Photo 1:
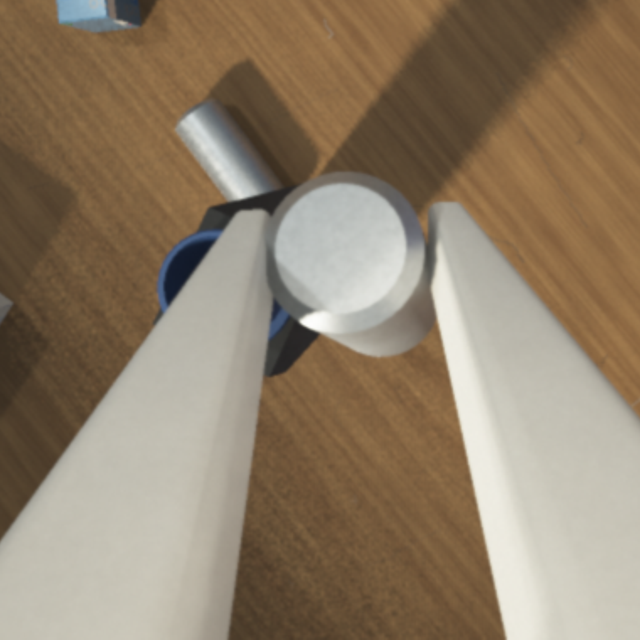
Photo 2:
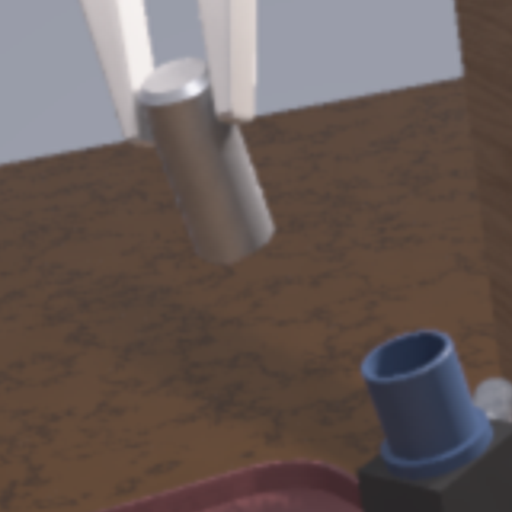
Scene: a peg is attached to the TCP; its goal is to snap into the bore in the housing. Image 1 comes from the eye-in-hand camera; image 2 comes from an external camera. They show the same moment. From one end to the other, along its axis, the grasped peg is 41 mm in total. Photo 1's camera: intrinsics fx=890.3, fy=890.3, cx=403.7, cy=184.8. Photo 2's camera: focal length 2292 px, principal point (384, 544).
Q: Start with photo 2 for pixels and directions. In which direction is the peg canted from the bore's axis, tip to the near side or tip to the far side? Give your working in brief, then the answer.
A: If it were straight, the peg would be seen about 69° from end-on
It's seen about 62° from end-on
Its back end leans 69 - 62 = 7° to the near side, so its tip points to the far side
So: far side

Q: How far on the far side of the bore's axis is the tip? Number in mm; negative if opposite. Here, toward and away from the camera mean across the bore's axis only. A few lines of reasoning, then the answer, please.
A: Photo 2: tip at (237, 246), bore at (405, 354)
Photo 1: tip at (383, 298), bore at (212, 284)
Let g be the gap along the axis, d the offset away from photo 2's camera, and s the offset to the right in photo 2
s ≈ -25.5 mm
In photo 2 it looks 34.0 mm out along the axis: 0.9 g + 0.43 d + 0.01 s = 34.0
In photo 1 it looks -24.6 mm out along the axis: 0.23 g - 0.69 d + 0.69 s = -24.6
Solving: g = 28.6 mm, d = 19.7 mm
So: 19.7

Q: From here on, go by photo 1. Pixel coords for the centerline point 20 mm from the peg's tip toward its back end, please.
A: (366, 278)

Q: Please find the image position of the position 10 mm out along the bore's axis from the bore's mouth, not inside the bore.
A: (199, 281)

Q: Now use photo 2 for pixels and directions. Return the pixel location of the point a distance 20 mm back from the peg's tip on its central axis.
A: (207, 165)

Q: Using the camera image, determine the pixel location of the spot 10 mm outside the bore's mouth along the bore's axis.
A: (391, 314)

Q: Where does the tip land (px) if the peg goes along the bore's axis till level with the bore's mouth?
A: (281, 360)

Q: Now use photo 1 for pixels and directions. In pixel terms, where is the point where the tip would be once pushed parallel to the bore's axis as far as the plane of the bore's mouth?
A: (388, 304)

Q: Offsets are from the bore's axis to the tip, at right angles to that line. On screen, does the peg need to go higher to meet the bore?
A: Yes
